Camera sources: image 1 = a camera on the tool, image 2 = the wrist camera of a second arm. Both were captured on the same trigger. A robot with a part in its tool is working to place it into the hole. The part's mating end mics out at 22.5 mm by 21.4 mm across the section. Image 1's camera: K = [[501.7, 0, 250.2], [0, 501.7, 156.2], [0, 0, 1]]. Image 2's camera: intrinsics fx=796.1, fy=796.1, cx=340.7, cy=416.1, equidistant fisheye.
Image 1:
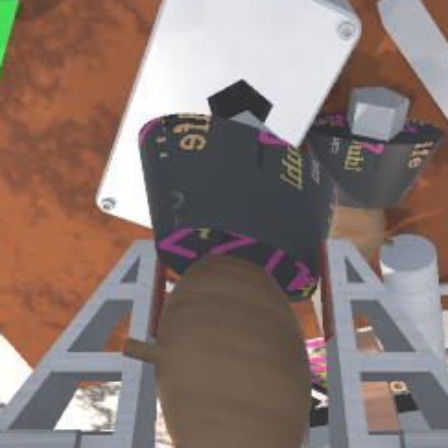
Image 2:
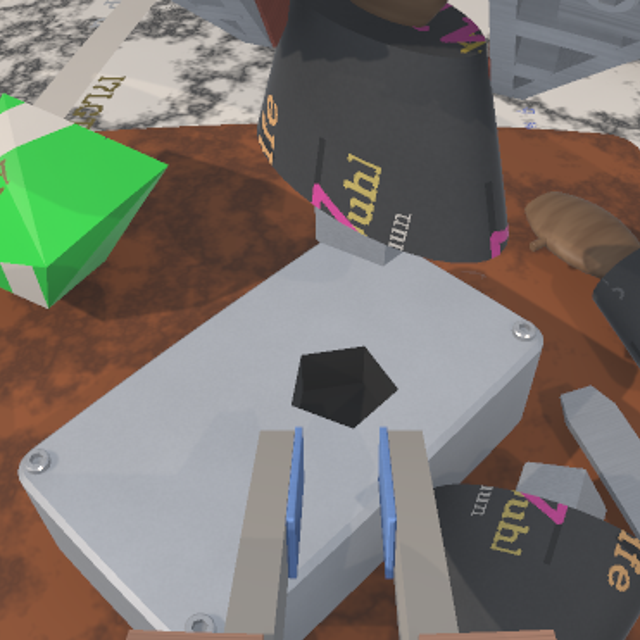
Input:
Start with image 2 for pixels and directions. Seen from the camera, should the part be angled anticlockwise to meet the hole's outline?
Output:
Yes
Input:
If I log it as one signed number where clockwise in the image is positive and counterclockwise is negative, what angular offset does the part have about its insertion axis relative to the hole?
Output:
3°
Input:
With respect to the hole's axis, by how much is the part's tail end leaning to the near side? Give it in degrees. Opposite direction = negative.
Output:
+5
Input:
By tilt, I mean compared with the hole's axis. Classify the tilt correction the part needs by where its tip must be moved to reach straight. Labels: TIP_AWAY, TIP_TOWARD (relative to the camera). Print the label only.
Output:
TIP_TOWARD
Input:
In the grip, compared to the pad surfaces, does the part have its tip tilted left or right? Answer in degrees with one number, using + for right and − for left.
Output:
0
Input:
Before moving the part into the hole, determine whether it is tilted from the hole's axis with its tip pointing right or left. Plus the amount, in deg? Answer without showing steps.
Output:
0°
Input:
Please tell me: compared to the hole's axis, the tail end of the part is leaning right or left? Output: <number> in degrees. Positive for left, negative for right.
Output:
0
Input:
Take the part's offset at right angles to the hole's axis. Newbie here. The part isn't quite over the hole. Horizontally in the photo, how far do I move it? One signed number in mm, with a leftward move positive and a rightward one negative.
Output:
+5 mm
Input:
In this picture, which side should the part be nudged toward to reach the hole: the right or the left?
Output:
It should be nudged toward the left.
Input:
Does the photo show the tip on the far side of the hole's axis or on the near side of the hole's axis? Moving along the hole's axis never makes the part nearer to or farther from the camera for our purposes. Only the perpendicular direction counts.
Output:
far side
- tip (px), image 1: (241, 144)
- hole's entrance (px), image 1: (239, 111)
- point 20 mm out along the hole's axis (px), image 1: (236, 137)
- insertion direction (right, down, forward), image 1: [0.03, -0.50, 0.87]
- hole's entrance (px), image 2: (341, 383)
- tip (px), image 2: (372, 223)
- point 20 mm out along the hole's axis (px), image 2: (342, 319)
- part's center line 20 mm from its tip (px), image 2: (377, 140)
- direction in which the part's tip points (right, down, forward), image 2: [-0.01, 0.53, 0.85]
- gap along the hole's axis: 39 mm
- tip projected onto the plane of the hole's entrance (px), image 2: (365, 361)
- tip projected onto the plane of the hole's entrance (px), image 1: (247, 90)
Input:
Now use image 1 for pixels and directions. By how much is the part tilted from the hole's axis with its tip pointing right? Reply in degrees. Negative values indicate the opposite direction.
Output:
-2
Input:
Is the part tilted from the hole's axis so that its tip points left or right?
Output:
left
